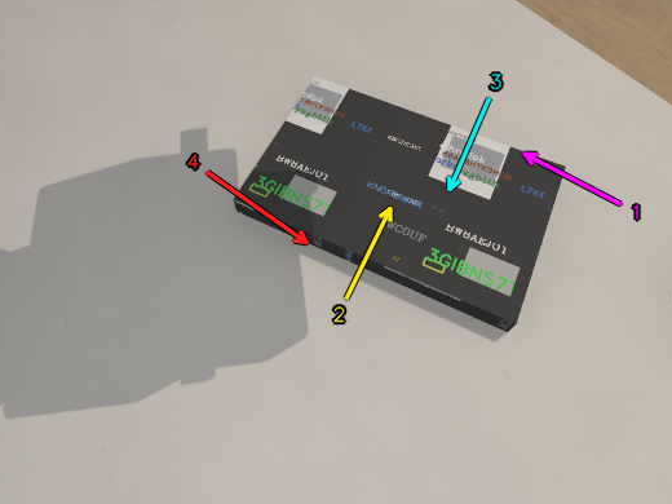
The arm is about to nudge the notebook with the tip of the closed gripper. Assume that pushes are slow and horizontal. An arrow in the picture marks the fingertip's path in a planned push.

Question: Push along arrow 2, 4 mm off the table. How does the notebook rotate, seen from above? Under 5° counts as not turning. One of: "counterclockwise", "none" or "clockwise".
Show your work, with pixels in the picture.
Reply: The push goes from (346, 297) to (390, 208).
In the picture, it goes mostly up.
The center of mass is at (399, 189).
The push's line passes through the center of mass.
Pushing up, through the center of mass, slides it with almost no turn.
Answer: none
